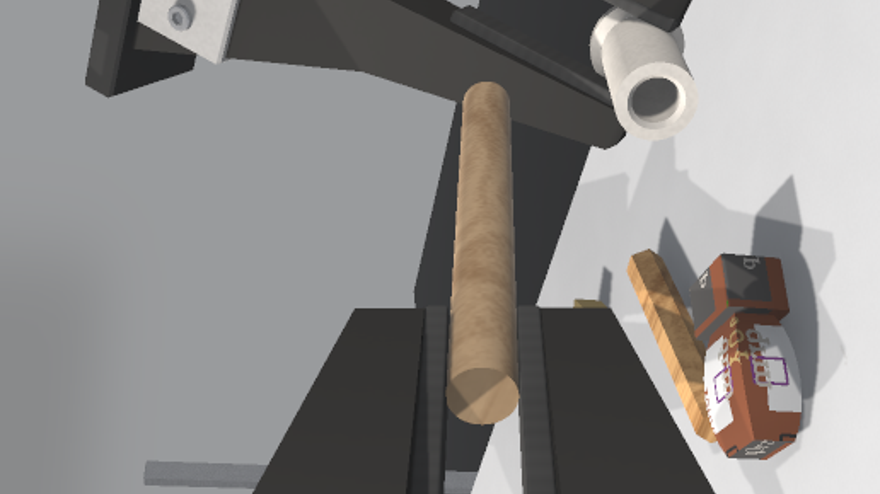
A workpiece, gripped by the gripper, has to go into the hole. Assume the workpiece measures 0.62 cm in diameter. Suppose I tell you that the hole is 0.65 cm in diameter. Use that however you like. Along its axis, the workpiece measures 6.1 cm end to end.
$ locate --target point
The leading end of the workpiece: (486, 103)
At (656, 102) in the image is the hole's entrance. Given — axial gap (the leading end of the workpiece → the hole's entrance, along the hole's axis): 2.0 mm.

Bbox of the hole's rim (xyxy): [632, 79, 680, 124]
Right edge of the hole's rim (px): (680, 97)
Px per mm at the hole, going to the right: 7.5
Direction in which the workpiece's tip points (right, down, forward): [0.01, -0.56, 0.83]
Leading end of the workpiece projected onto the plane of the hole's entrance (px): (486, 97)

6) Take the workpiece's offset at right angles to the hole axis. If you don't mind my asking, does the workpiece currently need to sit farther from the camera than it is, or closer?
farther

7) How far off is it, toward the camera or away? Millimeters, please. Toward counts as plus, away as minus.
+6 mm

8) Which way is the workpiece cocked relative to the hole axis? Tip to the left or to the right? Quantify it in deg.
1 degree right

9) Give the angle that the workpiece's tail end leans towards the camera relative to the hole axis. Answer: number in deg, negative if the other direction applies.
-1
